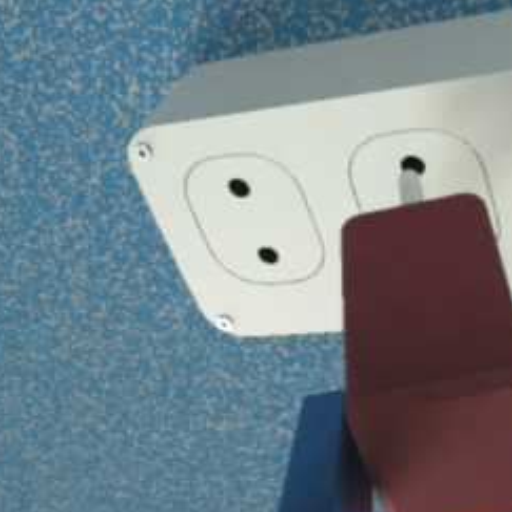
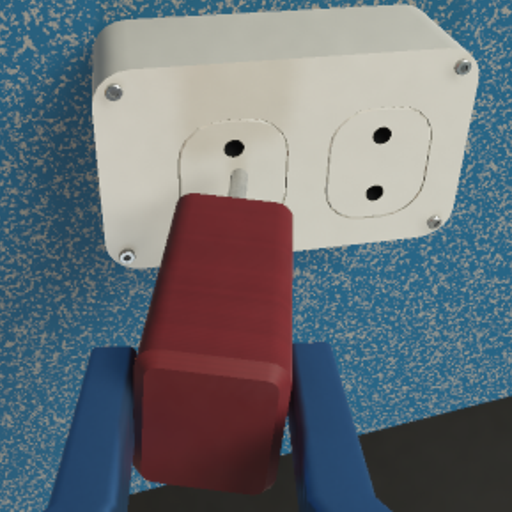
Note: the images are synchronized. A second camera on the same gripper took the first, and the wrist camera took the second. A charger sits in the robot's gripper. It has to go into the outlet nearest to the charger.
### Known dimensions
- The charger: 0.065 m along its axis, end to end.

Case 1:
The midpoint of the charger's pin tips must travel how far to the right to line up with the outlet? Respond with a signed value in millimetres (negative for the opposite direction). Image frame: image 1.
0.5
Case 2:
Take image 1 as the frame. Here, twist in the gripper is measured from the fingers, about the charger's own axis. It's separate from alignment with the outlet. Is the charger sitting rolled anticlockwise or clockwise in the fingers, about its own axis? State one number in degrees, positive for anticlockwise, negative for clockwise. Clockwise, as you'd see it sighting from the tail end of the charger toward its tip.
-4
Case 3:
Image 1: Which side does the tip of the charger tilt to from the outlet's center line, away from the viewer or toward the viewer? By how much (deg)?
6 degrees away
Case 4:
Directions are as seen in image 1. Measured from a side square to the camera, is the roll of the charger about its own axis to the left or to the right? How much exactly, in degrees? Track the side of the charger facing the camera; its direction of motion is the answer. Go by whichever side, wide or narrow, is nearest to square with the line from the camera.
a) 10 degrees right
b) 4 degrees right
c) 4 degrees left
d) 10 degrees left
c
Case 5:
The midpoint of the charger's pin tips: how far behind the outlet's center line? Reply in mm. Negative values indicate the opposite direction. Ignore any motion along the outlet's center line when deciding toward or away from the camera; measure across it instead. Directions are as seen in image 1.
-2.5
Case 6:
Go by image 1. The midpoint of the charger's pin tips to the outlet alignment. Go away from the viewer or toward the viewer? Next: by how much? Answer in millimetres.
2.5 mm away
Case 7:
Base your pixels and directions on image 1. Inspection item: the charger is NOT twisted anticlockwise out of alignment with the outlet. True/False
True
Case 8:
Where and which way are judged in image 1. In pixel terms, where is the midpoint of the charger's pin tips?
(418, 217)
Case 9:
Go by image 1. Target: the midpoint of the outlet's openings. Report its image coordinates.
(424, 203)
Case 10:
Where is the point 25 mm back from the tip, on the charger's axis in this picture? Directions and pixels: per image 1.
(430, 294)
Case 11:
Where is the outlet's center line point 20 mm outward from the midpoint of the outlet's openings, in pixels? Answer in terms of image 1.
(408, 262)
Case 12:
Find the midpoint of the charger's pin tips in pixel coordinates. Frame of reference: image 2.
(236, 205)
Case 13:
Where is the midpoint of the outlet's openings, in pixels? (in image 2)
(233, 178)
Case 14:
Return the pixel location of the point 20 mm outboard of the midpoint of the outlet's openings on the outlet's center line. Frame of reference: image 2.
(247, 226)
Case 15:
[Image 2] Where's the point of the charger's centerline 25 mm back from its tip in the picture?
(227, 272)
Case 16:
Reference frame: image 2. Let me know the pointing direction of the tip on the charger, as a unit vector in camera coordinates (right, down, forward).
[0.08, -0.44, 0.89]
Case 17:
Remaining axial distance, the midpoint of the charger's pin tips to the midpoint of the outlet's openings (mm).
8.3 mm
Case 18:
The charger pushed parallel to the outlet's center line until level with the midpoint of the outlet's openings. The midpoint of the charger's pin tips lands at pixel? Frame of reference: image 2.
(231, 186)
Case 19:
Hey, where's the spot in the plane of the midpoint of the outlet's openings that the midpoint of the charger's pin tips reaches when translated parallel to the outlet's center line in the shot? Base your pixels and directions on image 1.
(424, 193)
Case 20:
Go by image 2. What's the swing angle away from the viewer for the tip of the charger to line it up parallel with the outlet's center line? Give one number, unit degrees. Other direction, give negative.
-5
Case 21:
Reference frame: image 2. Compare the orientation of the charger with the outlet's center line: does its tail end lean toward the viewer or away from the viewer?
toward
